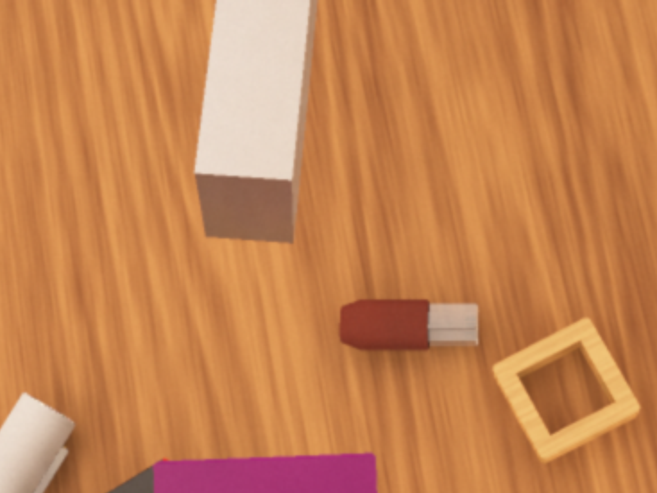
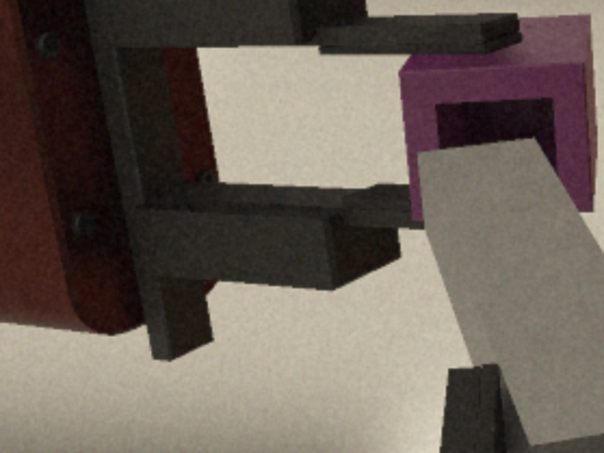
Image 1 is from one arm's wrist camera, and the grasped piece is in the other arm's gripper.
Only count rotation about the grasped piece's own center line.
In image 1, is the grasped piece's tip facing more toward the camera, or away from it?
toward
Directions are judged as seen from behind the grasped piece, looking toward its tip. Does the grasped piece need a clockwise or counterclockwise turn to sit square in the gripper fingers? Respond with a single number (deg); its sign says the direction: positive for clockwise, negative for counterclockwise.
-1
